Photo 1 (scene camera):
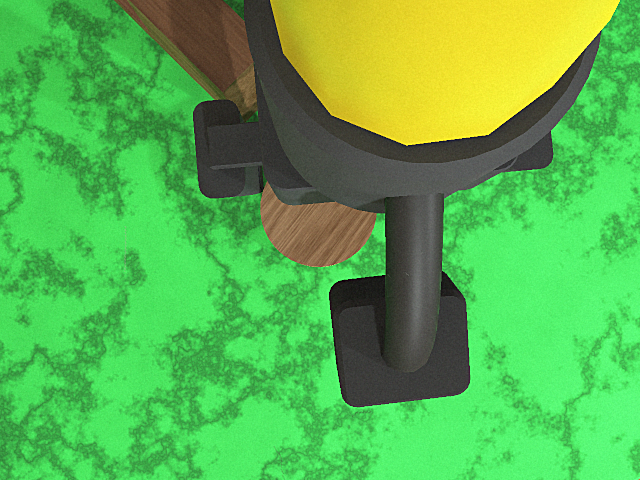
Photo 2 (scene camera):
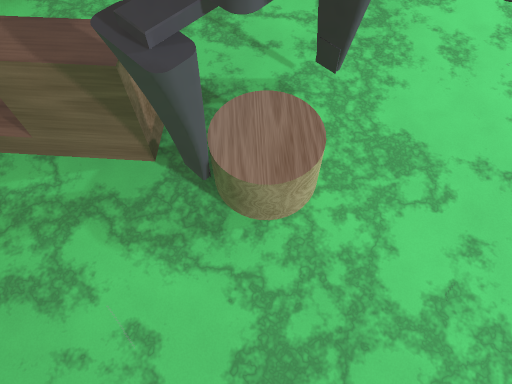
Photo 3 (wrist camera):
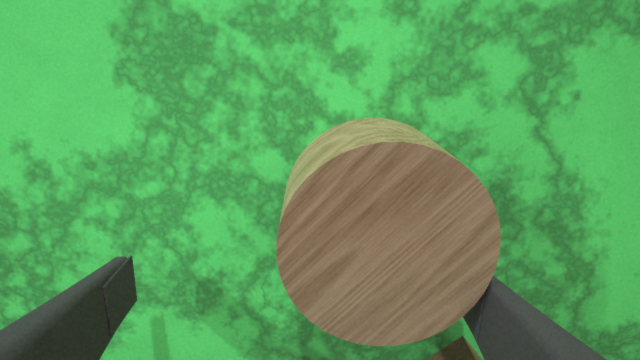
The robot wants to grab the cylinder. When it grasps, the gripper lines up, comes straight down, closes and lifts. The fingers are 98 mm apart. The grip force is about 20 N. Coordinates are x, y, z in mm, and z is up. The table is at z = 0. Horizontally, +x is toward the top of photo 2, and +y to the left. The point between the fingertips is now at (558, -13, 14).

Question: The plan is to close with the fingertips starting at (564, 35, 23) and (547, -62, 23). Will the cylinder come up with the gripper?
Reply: No.
